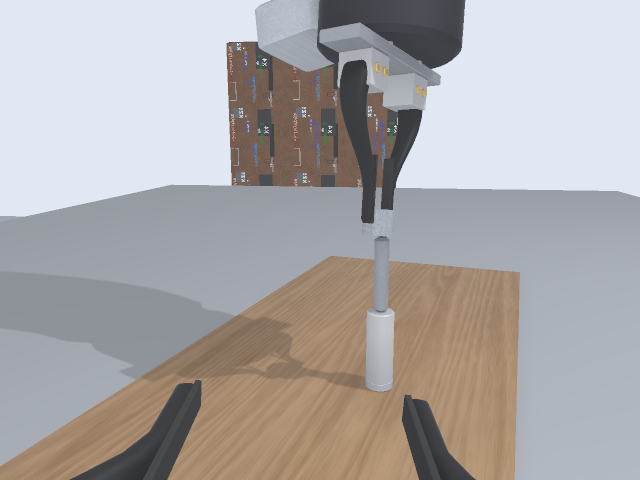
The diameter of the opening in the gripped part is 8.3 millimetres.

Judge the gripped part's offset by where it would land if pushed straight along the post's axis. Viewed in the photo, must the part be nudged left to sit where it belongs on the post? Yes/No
No
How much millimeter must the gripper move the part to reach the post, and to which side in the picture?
2.5 mm to the right
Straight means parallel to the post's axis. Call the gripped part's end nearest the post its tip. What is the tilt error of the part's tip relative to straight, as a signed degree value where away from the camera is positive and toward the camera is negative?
-9°
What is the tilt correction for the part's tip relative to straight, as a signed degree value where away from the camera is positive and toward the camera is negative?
+9°
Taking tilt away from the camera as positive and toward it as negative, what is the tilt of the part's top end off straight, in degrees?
+9°
